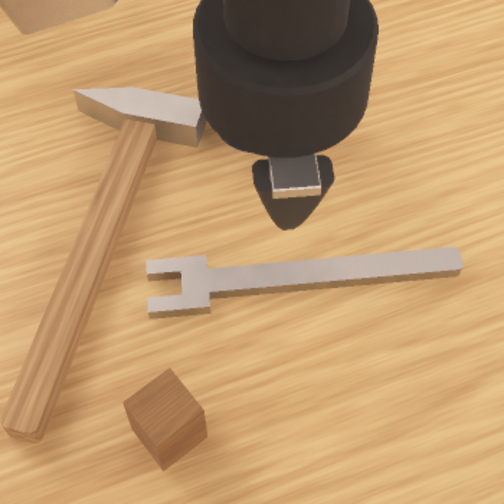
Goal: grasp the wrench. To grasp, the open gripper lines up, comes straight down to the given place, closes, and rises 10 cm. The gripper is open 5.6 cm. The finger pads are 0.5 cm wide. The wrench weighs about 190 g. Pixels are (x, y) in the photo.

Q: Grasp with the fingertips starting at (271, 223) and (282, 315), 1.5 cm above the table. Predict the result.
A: The fingers miss it, and close on air.
